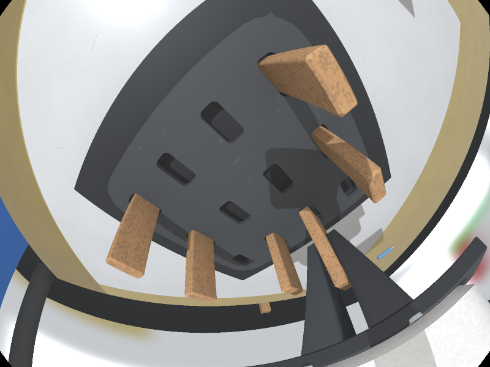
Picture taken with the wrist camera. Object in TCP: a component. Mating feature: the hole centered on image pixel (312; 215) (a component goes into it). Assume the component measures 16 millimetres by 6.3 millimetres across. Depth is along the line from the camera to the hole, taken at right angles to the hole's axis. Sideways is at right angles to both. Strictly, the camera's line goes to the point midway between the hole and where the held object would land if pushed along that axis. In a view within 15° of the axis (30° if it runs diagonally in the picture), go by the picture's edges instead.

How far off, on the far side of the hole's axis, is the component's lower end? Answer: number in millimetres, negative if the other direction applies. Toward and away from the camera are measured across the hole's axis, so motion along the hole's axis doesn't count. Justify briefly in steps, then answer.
Leading end at (308, 215), hole at (312, 215)
Gap along the axis ≈ 6.3 mm
Pushed straight in, it lands at (304, 207)
Its miss has a component of 11.1 px nearer to the camera
Scale that way ≈ 1.01 px/mm
Offset = 11.1 / 1.01 = 11.0 mm
Answer: -11.0
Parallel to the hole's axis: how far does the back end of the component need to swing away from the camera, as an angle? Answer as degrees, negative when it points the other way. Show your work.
If it were straight, the component would be seen about 52° from end-on
It's seen about 52° from end-on
Its back end leans 52 - 52 = 0°
Answer: 0
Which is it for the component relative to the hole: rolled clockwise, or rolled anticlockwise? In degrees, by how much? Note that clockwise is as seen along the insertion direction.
0°
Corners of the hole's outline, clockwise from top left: (300, 213), (312, 204), (323, 217), (313, 225)
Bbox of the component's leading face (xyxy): [299, 206, 316, 222]
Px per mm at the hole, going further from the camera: 0.9
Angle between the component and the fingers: 14°
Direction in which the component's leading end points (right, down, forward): [-0.15, -0.56, 0.81]
